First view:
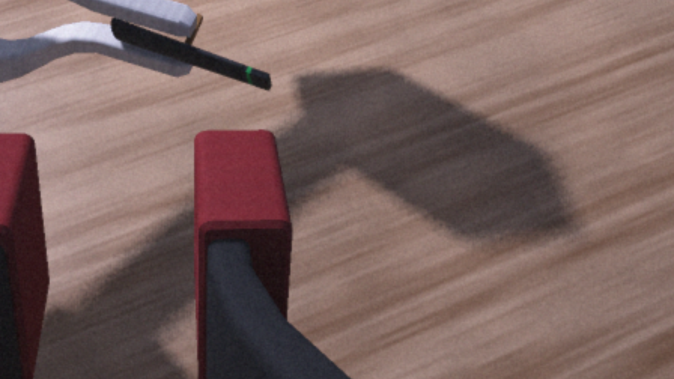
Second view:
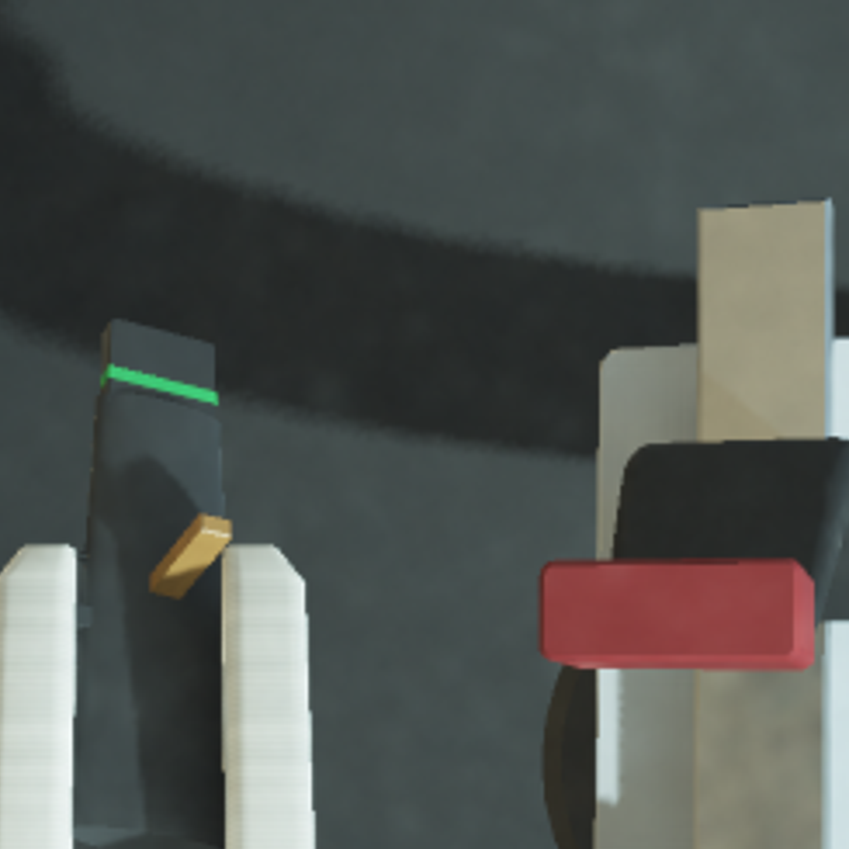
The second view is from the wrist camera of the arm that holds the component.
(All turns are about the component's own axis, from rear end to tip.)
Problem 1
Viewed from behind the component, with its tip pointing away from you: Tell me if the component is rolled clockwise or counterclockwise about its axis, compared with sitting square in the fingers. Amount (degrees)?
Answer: Clockwise, 22°
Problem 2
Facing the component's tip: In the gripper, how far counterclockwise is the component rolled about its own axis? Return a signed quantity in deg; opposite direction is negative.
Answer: 22
